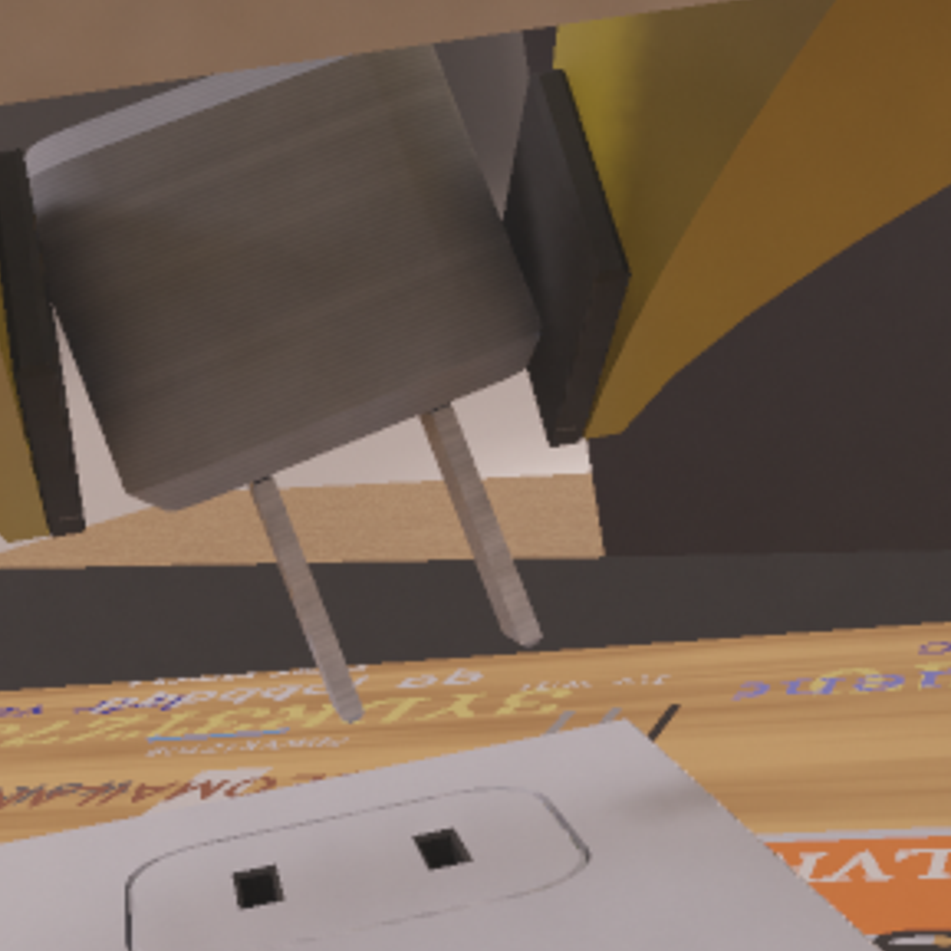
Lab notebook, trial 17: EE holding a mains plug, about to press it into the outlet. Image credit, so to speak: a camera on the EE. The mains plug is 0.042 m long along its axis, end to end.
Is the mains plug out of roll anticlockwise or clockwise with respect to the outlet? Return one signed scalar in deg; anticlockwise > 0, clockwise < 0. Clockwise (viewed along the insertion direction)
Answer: 1.2

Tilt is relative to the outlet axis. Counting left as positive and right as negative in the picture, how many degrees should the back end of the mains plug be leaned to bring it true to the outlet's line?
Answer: -12.3°

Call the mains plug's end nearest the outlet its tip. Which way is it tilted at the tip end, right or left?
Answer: right

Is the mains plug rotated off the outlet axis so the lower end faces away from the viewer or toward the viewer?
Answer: toward

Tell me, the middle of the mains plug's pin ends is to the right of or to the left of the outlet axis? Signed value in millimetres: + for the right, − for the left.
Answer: 7.8

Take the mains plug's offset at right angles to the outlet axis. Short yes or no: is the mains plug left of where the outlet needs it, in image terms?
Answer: No
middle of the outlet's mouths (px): (350, 867)
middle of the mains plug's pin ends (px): (438, 676)
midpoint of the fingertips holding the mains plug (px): (300, 390)
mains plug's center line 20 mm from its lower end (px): (329, 398)
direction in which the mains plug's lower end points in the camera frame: [0.36, 0.93, -0.03]
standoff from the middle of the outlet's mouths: 12.2 mm
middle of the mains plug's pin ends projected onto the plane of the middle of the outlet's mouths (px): (466, 856)
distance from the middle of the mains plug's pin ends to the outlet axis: 8.1 mm
